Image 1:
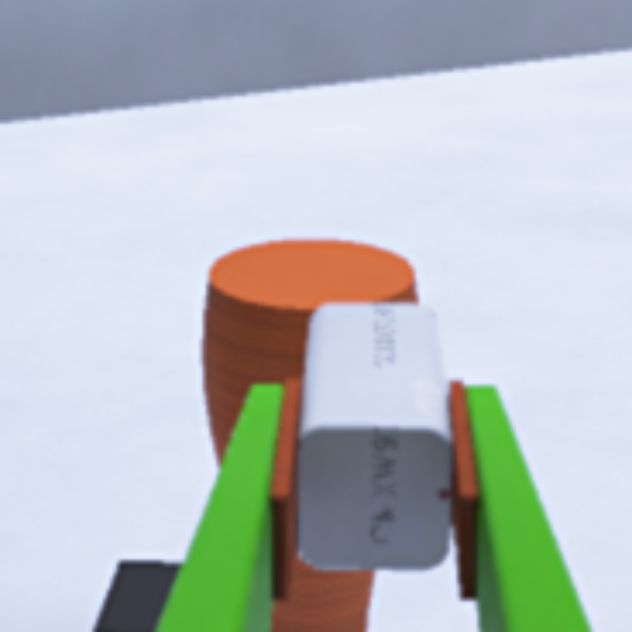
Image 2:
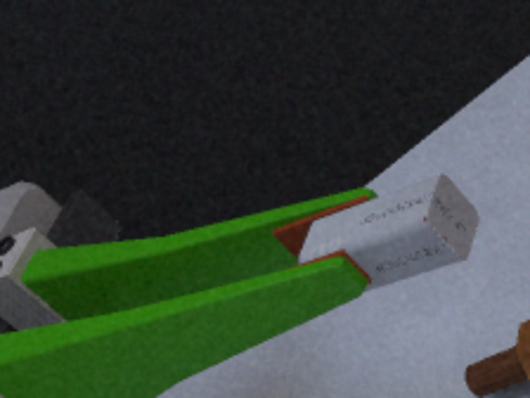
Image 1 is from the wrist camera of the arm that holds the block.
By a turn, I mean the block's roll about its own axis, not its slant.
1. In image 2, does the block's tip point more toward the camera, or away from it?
Toward
